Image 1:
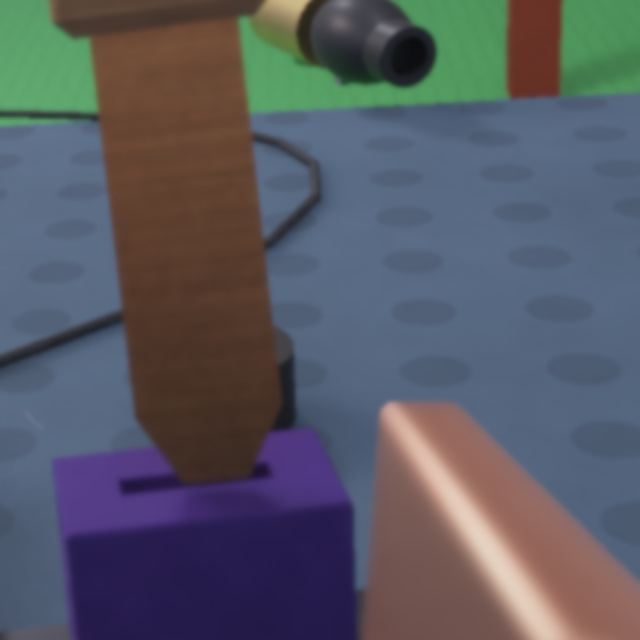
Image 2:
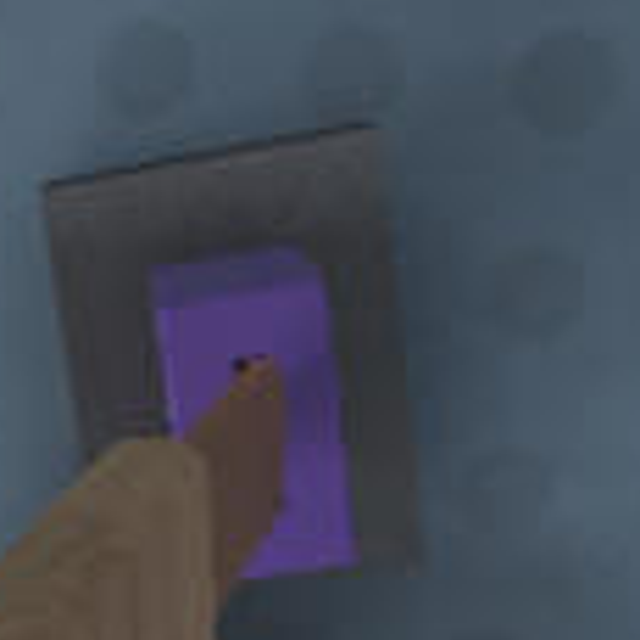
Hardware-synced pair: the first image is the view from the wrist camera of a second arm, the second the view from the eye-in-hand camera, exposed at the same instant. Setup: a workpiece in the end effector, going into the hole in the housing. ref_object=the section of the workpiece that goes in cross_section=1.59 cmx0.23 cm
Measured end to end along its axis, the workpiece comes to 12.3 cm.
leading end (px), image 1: [215, 480]
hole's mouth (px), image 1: [195, 478]
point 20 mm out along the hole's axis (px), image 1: [184, 316]
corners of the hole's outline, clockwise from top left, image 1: [117, 479], [268, 461], [275, 477], [121, 495]
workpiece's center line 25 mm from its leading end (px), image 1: [189, 256]
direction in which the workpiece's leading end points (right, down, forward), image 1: [0.13, 0.99, 0.09]
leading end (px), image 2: [281, 417]
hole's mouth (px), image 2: [259, 436]
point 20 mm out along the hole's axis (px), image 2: [278, 482]
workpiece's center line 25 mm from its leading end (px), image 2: [231, 485]
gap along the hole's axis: 0.001 m
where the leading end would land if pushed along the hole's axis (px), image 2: [280, 415]
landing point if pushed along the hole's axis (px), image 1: [216, 487]

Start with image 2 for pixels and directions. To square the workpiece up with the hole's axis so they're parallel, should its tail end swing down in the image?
no

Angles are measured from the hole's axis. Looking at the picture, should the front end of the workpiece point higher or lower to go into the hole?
lower

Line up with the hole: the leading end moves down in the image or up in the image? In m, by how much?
0.002 m down

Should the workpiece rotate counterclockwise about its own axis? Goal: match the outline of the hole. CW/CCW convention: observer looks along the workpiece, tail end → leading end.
yes

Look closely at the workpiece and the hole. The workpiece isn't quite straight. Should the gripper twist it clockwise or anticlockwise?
anticlockwise

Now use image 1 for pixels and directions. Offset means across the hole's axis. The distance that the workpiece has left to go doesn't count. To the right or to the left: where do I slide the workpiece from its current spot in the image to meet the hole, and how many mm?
To the left, 2 mm

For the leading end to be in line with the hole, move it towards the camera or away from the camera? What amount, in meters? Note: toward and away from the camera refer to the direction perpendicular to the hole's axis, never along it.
0.002 m away
